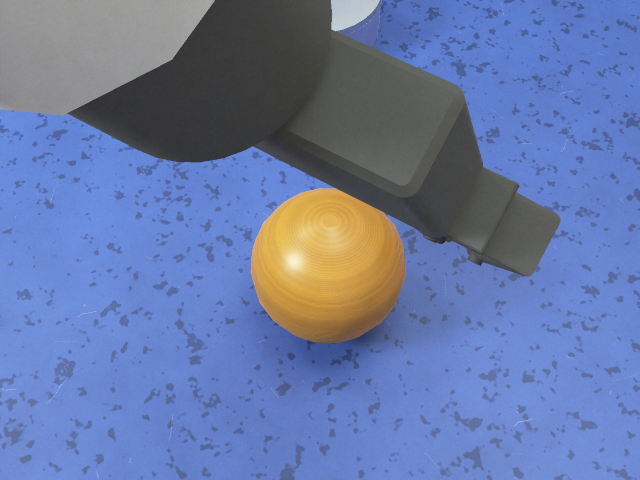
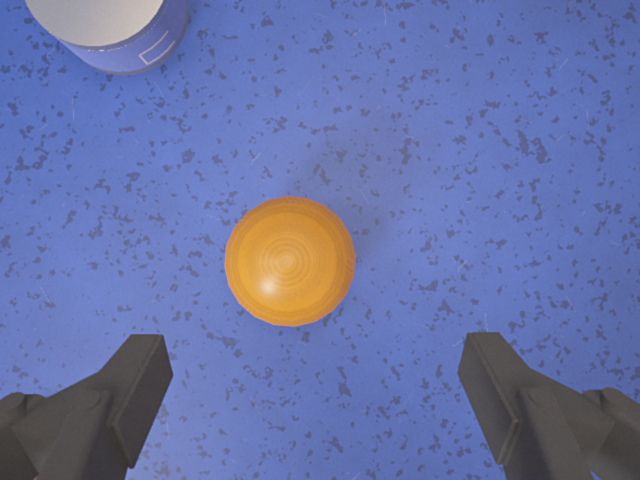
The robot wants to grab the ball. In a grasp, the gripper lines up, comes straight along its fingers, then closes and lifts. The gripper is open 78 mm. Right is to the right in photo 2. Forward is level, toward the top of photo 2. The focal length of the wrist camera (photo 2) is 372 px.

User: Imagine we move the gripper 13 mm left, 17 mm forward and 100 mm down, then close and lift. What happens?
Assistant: It's held firmly, and lifts cleanly.

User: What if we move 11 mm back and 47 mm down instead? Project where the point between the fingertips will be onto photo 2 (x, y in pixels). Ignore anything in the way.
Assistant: (315, 349)
